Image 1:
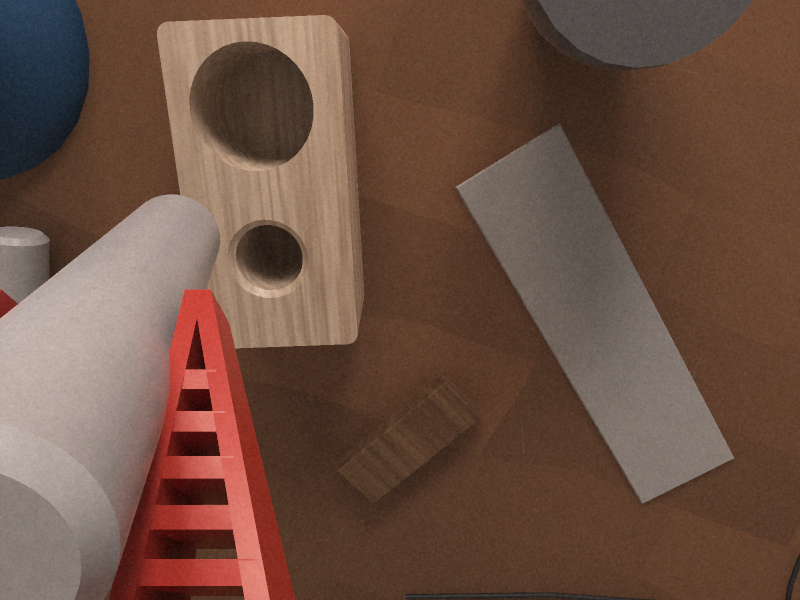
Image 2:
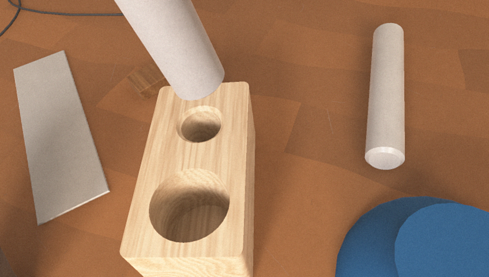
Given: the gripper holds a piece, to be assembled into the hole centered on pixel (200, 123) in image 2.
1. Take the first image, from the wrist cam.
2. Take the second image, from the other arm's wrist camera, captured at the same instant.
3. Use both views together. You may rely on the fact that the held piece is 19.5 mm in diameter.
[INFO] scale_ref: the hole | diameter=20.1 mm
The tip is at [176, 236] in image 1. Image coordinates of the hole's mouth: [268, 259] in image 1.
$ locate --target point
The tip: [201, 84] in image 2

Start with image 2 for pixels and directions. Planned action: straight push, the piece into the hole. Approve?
No. Tilt the piece's rear end 11 deg to the right and 4 deg nearer to the camera, pivoting on its tip. Shift the piece 5.3 mm to the left and 18.8 mm further from the camera. Then guide it straight in.
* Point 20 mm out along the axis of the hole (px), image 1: [252, 278]
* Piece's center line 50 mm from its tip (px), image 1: [131, 301]
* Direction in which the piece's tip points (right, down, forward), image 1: [-0.20, -0.29, 0.93]
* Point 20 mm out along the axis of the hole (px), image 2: [191, 94]
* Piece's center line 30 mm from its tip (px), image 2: [162, 15]
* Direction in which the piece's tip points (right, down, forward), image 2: [0.31, 0.59, 0.75]
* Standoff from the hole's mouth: 41.1 mm
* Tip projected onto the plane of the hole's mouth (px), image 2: [219, 149]
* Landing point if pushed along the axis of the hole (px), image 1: [224, 206]
